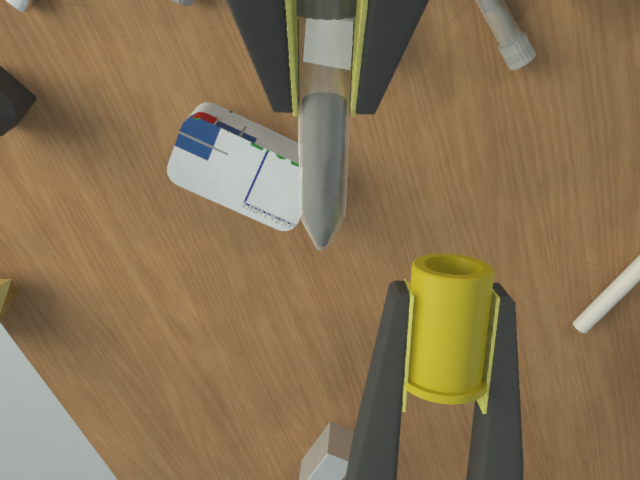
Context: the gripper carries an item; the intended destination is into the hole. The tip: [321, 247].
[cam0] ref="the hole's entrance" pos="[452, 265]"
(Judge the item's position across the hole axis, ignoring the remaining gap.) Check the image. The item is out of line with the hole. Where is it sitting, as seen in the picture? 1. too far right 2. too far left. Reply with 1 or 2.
2
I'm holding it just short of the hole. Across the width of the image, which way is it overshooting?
To the left.
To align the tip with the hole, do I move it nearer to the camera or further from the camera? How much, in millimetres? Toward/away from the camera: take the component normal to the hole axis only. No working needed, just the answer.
10.4 mm further
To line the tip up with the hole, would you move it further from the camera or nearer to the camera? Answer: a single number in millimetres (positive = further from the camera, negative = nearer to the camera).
10.4
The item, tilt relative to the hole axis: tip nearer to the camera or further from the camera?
Further
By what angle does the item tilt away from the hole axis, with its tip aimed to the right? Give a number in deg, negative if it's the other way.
-2
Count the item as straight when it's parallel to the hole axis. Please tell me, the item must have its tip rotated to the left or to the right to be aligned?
To the right.
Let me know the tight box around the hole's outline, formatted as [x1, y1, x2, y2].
[424, 256, 481, 275]
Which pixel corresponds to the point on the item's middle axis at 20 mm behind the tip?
[323, 160]
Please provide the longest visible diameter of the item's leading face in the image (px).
11
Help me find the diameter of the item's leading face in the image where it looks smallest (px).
7
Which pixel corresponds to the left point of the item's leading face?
[316, 247]
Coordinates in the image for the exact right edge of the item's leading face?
[327, 248]
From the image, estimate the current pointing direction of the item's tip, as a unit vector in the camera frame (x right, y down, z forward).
[-0.01, 0.81, 0.59]
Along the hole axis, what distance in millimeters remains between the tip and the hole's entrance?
5.5 mm
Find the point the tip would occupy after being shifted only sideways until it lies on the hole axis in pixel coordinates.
[455, 241]
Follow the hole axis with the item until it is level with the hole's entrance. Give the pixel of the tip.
[321, 273]
